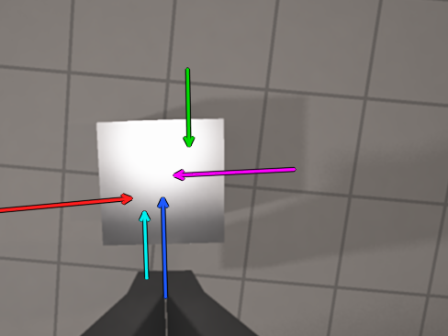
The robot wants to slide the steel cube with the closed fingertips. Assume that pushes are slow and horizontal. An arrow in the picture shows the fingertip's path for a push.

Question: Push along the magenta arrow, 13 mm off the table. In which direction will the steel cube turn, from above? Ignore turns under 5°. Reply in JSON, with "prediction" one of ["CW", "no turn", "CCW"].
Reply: {"prediction": "no turn"}
